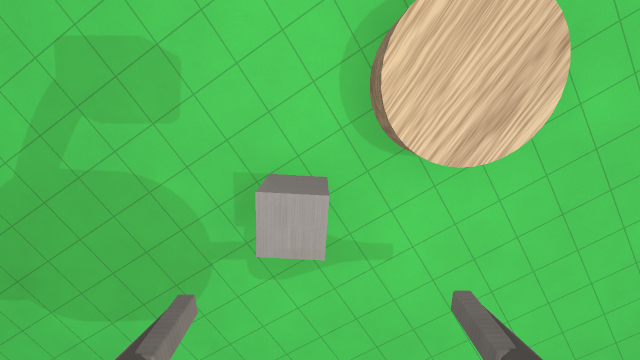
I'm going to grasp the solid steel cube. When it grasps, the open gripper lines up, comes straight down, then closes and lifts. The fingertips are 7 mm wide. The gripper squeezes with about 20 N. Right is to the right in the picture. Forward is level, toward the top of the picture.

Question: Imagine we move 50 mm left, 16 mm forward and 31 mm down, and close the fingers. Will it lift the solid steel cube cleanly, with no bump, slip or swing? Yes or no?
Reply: No

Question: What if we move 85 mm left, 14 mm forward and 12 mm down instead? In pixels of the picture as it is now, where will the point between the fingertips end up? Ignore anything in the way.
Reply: (128, 255)

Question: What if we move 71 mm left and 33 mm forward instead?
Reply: (134, 227)

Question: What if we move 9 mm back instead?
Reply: (323, 319)

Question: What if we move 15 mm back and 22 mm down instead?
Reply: (323, 296)
